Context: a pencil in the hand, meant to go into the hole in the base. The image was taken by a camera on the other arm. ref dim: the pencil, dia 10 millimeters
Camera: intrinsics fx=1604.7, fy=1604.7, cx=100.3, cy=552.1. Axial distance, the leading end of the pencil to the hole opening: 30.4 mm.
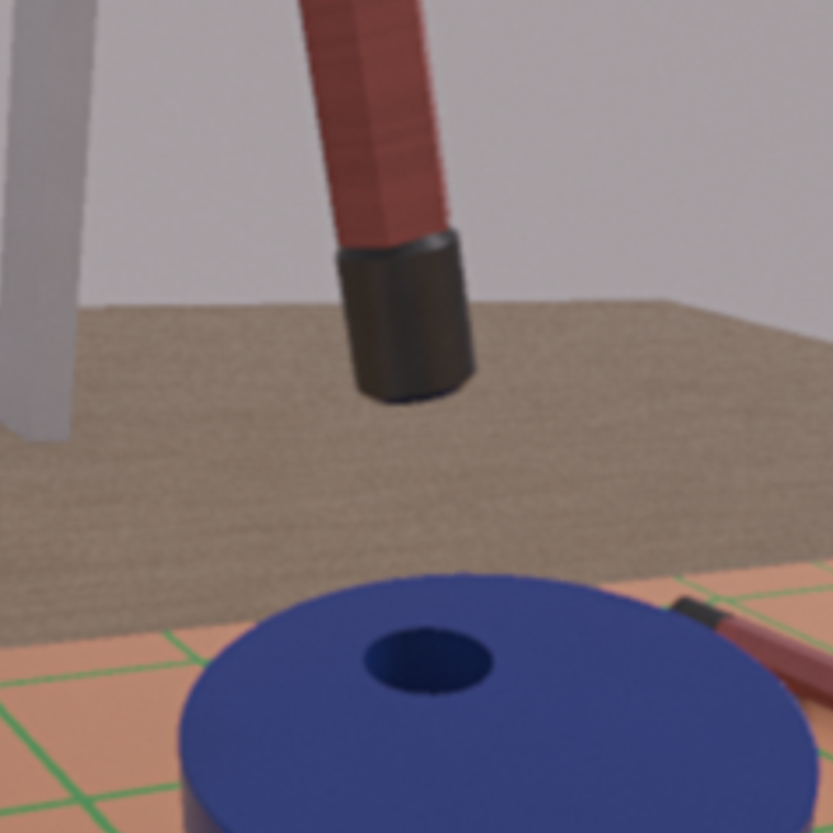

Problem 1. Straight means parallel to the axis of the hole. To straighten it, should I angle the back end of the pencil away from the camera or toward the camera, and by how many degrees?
Toward the camera, 5 degrees
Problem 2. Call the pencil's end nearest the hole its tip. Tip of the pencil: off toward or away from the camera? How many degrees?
Toward, 5°
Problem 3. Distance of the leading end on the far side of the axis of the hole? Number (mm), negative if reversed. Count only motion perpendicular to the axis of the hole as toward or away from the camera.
-7
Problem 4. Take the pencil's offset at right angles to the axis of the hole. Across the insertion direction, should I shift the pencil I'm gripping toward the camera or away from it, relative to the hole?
I should shift it away from the camera.
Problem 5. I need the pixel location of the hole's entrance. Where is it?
(428, 660)
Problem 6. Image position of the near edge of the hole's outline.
(427, 695)
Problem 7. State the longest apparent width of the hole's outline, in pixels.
131
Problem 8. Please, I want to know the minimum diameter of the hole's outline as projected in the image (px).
68
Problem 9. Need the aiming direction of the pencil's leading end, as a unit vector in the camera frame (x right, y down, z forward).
[0.21, 0.91, 0.36]
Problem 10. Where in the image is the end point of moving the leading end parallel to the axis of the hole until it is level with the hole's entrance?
(414, 698)
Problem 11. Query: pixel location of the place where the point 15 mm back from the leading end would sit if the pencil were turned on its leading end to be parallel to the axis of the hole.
(419, 210)
